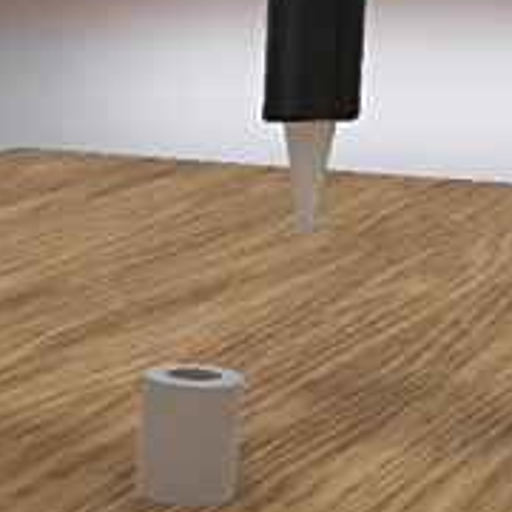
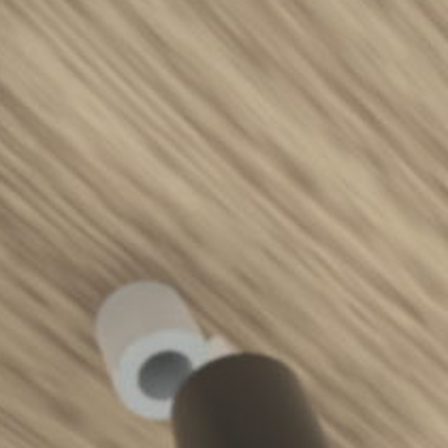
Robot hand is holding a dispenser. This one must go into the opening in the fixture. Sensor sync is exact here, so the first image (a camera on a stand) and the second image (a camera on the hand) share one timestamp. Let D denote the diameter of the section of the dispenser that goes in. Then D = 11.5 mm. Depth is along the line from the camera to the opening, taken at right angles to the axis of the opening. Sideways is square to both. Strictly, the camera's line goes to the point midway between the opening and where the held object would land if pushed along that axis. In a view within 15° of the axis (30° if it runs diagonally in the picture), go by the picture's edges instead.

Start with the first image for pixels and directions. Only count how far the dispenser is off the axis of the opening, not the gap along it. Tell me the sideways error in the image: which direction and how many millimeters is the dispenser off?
Right, 20.9 mm
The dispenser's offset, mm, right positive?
20.9 mm
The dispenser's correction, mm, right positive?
-20.9 mm
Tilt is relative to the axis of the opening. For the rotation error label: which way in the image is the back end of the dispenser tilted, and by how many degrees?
Left, 3°
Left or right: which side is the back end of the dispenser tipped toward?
Left
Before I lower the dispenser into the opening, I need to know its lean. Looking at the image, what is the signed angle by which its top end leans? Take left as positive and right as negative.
3°
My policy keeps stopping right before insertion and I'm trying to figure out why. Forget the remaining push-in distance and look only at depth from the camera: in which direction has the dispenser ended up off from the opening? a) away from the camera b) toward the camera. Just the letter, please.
a
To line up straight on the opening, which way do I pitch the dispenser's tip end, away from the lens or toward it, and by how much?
Away from the lens, 7°
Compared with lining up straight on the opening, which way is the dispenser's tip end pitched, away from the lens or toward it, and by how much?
Toward the lens, 7°
